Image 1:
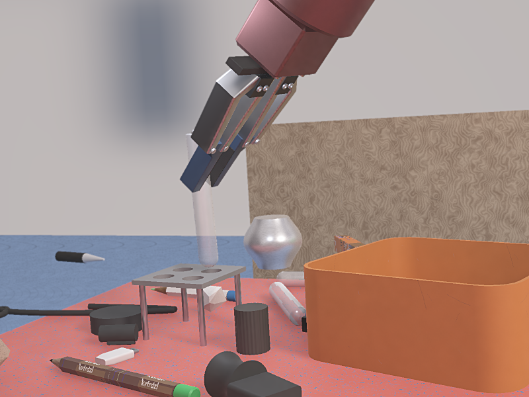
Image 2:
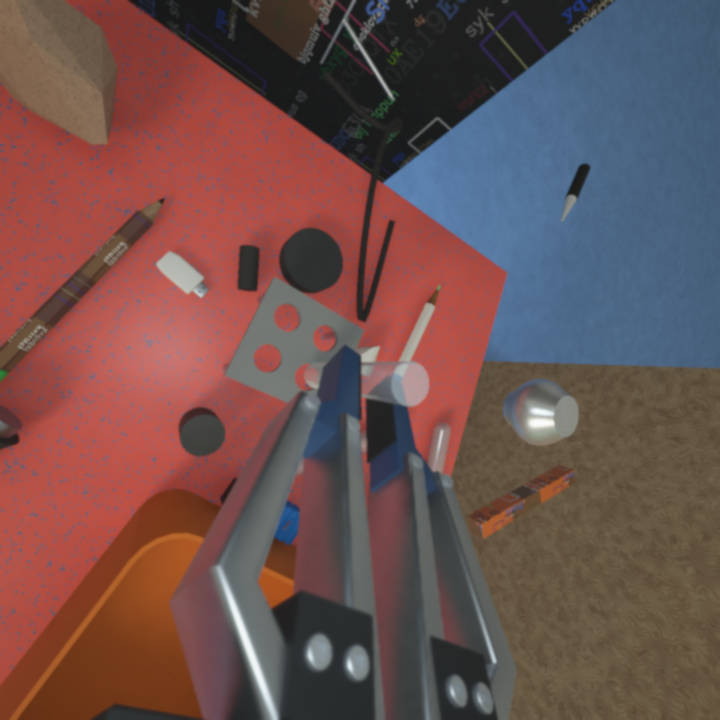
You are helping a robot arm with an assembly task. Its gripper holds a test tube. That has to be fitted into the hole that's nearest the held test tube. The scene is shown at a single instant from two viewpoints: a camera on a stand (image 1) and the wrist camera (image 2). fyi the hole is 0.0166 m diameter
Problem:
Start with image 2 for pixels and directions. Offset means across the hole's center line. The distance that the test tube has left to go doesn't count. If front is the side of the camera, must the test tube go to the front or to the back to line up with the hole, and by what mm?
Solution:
To the front, 2.3 mm.
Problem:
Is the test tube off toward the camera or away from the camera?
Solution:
away from the camera
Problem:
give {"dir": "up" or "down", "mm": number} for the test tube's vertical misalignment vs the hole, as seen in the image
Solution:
{"dir": "up", "mm": 2.0}
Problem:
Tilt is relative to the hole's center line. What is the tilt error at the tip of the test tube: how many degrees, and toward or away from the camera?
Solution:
3° away from the camera
